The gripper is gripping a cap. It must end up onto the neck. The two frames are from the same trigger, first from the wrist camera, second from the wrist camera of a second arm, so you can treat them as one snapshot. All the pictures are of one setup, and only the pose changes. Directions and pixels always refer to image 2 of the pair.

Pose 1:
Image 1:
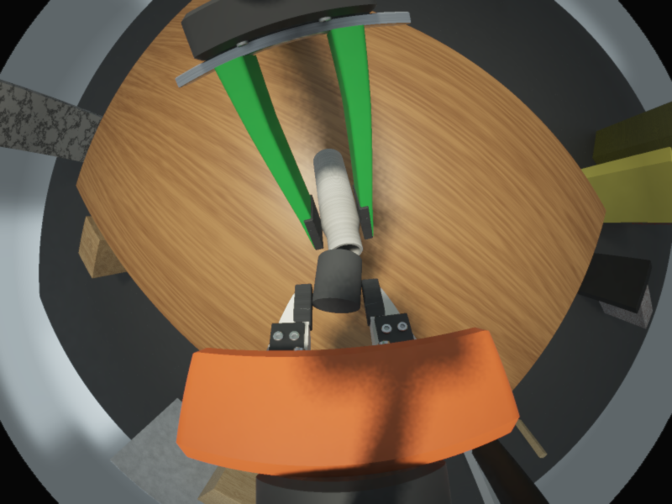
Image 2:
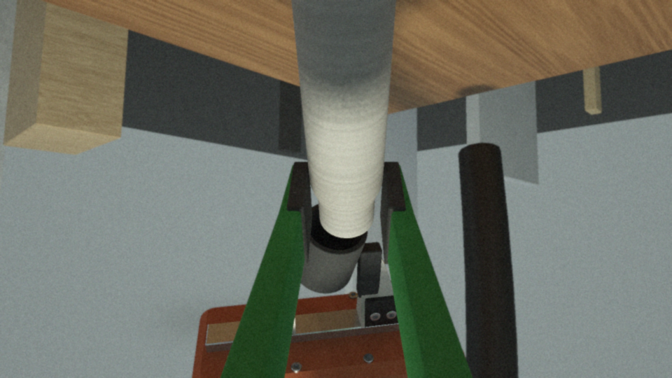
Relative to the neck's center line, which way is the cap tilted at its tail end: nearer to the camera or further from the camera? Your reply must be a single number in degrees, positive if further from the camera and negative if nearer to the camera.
-1.3
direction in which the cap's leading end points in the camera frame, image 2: [0.19, -0.68, -0.71]

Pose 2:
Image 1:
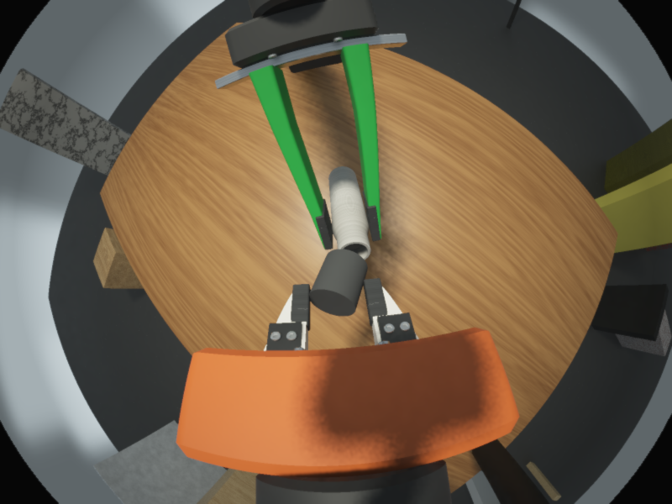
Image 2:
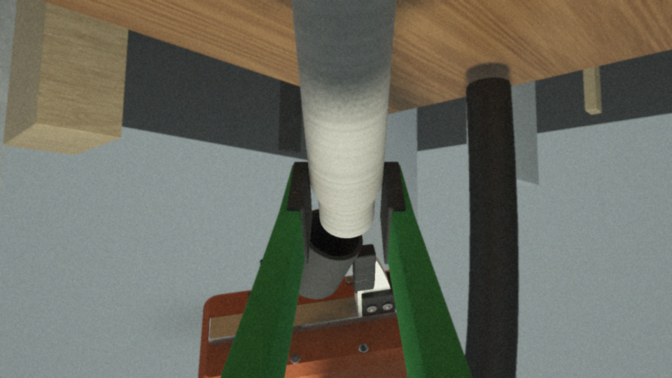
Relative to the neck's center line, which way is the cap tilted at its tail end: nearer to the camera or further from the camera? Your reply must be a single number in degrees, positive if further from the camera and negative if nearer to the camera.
-2.9
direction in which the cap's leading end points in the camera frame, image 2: [0.33, -0.67, -0.66]

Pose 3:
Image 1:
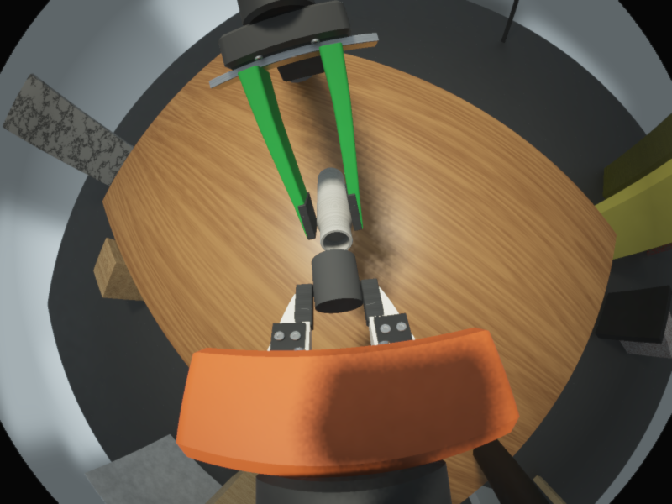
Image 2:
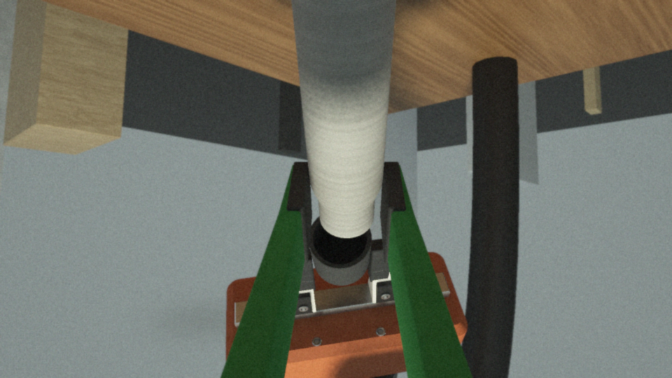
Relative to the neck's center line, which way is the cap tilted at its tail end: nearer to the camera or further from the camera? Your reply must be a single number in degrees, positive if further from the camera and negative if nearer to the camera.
17.0
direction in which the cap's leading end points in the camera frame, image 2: [-0.03, -0.42, -0.91]

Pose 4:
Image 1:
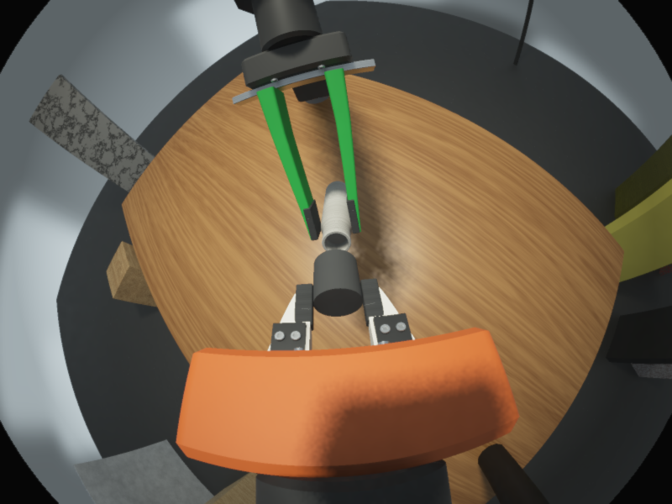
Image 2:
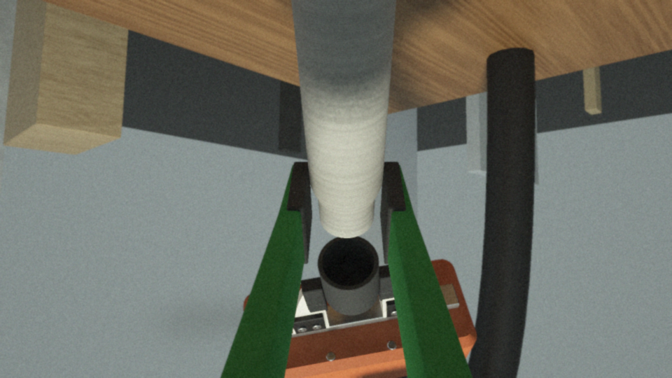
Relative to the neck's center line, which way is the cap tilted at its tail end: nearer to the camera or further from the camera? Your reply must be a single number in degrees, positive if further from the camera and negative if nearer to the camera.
6.3
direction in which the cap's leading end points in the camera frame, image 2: [-0.08, -0.58, -0.81]

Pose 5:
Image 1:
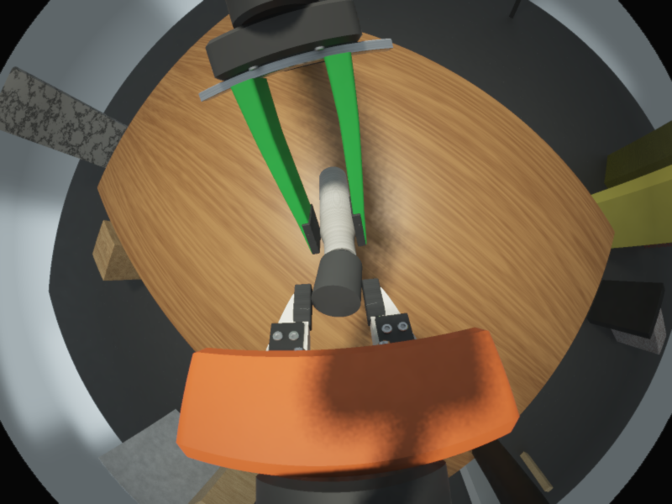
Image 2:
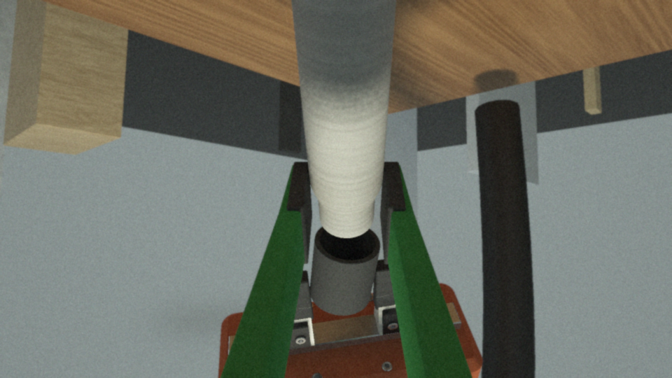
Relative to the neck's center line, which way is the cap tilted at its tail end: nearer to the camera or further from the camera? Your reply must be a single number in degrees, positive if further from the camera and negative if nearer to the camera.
-14.3
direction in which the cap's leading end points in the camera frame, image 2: [0.10, -0.83, -0.55]

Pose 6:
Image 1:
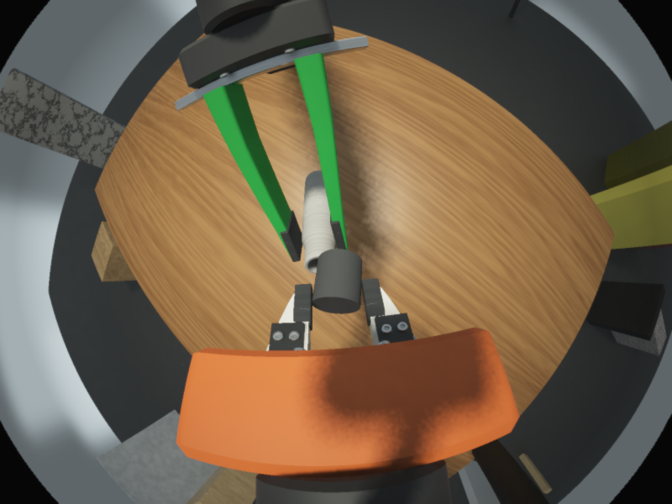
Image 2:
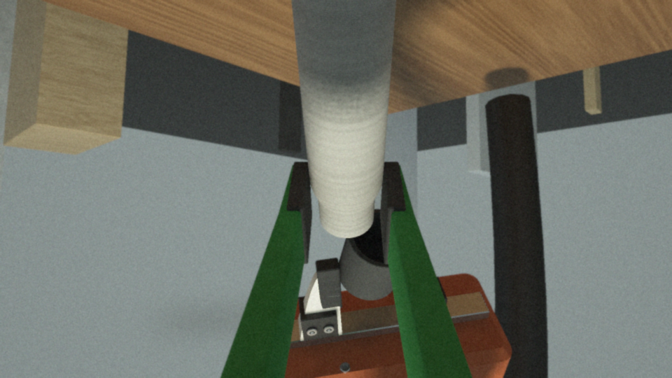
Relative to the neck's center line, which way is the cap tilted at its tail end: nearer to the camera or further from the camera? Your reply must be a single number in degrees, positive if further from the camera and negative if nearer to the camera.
3.5
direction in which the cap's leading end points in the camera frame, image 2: [0.14, -0.61, -0.78]
